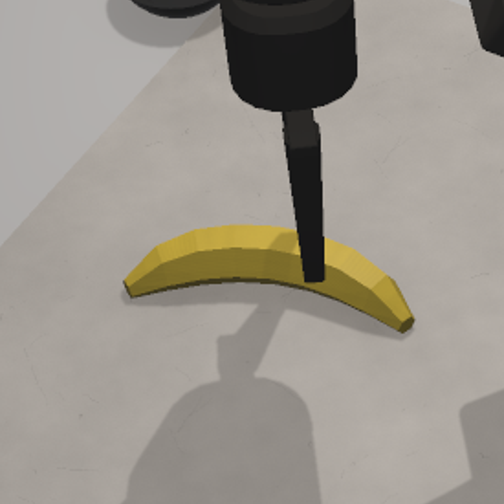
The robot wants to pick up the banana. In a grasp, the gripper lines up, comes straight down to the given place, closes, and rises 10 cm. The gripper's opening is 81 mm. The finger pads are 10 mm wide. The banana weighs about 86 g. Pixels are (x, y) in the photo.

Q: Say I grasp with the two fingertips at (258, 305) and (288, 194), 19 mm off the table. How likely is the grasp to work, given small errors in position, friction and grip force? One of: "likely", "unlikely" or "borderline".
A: borderline
